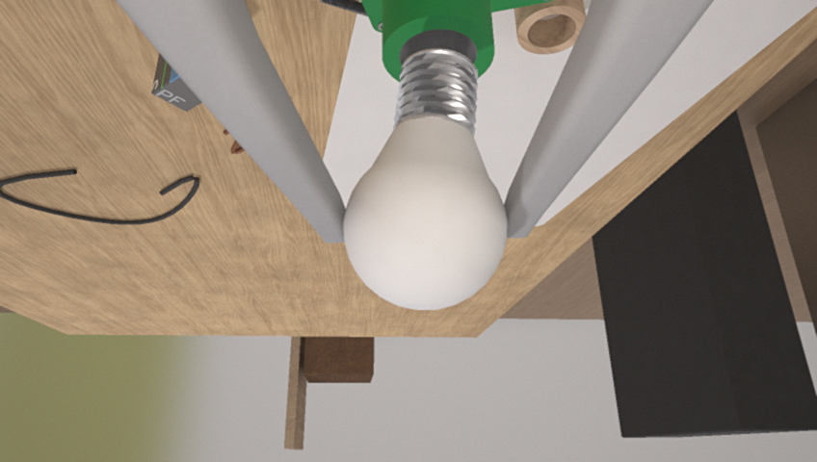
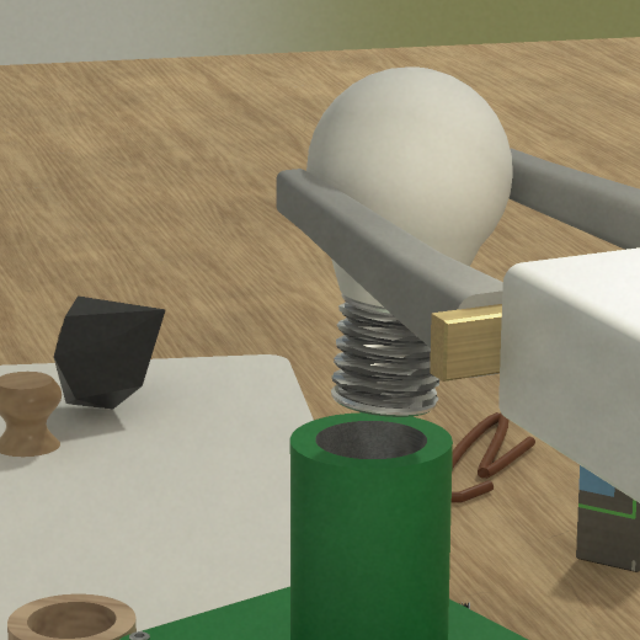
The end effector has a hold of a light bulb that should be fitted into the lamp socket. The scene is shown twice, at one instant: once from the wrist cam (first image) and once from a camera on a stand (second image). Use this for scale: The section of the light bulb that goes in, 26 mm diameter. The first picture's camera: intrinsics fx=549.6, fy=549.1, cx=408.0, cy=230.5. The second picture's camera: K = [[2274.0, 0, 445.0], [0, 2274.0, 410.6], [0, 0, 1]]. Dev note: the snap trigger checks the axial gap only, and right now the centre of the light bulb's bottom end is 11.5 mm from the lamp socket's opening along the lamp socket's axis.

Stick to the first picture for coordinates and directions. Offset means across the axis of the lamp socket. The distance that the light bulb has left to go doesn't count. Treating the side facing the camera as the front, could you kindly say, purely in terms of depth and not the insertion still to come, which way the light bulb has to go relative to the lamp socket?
Toward the back
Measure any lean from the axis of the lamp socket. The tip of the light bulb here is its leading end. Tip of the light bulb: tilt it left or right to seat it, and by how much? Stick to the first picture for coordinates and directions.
Left by 6°
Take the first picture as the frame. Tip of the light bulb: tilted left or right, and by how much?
Right by 6°
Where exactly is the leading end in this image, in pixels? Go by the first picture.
[439, 72]
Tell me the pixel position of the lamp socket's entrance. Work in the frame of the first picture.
[438, 56]
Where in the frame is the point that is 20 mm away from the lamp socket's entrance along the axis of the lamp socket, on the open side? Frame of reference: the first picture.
[440, 105]
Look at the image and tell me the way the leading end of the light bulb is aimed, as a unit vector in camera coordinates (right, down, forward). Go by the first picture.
[0.10, -0.92, 0.37]
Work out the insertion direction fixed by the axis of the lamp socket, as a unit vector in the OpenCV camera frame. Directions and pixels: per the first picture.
[-0.01, -0.93, 0.38]
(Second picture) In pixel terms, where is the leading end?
[383, 401]
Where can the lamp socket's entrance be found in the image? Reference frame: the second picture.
[371, 439]
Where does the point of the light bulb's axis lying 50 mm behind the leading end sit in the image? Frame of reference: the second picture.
[407, 193]
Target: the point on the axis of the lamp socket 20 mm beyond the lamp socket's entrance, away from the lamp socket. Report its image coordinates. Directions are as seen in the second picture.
[372, 360]
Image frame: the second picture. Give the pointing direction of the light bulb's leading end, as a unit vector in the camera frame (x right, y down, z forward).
[-0.12, 0.95, 0.28]
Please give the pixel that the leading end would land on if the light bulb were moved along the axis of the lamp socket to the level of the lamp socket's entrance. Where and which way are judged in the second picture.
[382, 447]
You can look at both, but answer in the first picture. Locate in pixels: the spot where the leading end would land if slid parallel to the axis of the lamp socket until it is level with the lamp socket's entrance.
[438, 44]
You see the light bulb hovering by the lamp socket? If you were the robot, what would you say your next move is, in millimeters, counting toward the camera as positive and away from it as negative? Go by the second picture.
-5 mm
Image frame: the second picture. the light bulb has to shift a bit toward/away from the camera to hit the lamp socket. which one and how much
away, 5 mm
